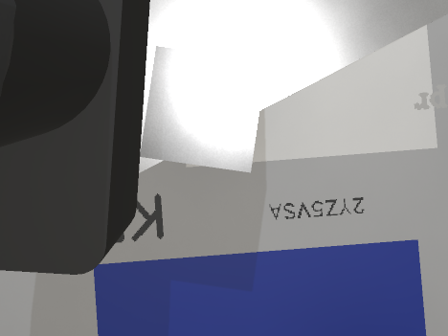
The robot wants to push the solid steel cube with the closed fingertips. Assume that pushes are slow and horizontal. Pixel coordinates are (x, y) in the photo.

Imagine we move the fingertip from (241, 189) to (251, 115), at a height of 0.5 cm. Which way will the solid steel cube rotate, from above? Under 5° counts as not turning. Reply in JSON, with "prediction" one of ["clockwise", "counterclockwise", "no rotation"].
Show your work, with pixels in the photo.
In the photo, it goes mostly up.
The center of mass is at (207, 105).
The push's line passes right of the center of mass.
Pushing up, right of the center of mass, turns it counterclockwise.
Answer: {"prediction": "counterclockwise"}
